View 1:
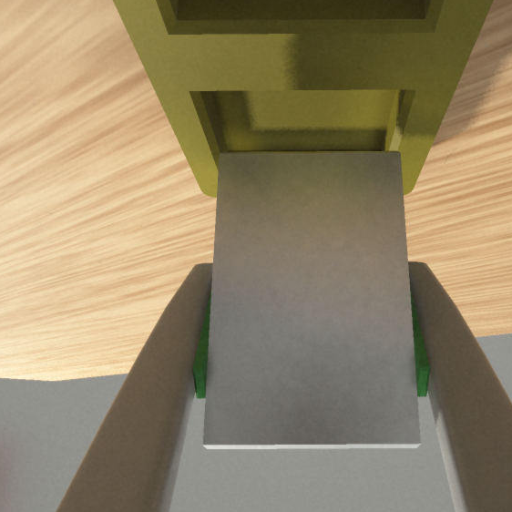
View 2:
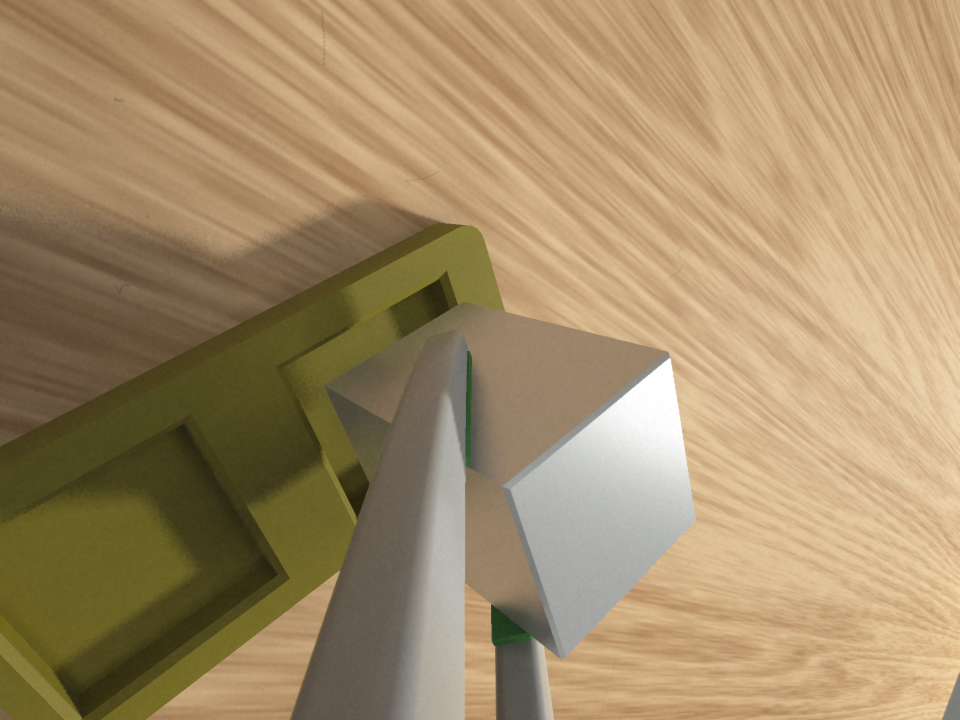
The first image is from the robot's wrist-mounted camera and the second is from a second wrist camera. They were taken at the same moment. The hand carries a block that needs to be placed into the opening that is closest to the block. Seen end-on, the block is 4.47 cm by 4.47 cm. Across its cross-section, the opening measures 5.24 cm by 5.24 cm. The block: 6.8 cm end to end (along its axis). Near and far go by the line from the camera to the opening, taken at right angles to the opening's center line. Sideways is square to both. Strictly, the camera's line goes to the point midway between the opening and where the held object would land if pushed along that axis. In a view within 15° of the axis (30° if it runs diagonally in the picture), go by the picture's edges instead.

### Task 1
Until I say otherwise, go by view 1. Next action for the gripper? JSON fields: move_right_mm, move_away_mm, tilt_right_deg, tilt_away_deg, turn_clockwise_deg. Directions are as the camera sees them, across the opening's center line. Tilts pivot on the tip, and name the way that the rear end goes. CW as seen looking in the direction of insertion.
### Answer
{"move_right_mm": -1.7, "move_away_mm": 1.1, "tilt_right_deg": 0, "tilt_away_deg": 0, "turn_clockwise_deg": 0}
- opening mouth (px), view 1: (304, 142)
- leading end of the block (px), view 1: (310, 185)
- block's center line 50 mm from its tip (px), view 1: (311, 368)
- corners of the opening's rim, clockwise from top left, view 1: (198, 95), (407, 93), (383, 177), (226, 178)
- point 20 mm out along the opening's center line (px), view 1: (304, 206)
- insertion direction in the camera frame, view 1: [-0.01, -0.93, 0.36]
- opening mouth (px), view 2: (401, 399)
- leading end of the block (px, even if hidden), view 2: (423, 410)
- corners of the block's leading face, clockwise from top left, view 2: (326, 385), (460, 305), (501, 430), (387, 515)
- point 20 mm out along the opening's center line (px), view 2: (441, 419)
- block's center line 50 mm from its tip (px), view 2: (552, 474)
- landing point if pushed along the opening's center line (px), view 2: (396, 397)
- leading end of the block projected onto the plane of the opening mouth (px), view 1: (309, 140)
